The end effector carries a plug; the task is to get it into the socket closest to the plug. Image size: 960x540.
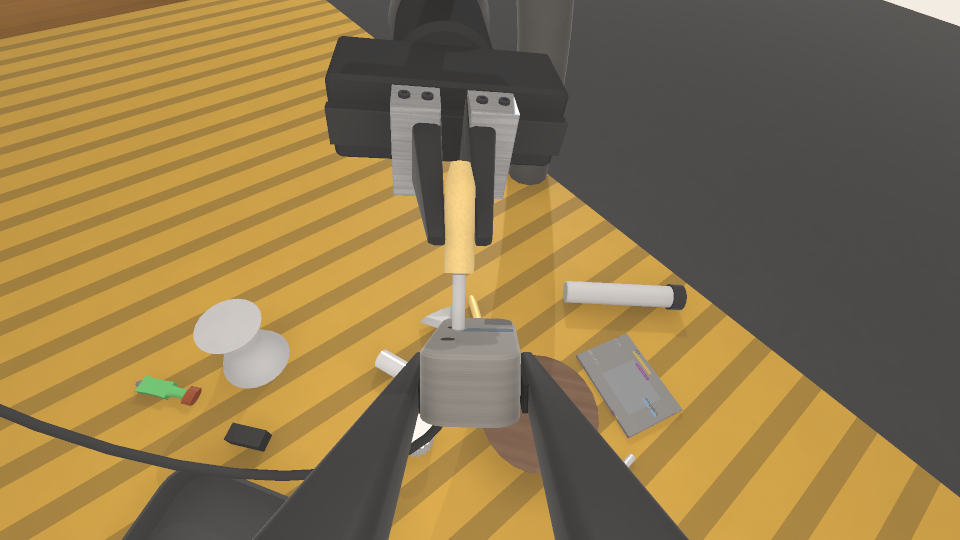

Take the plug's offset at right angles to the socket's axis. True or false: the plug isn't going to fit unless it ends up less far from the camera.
True

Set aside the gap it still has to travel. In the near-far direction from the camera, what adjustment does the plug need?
Move it nearer the camera.

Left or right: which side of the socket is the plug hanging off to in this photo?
right

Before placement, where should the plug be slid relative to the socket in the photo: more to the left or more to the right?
It should be slid more to the left.
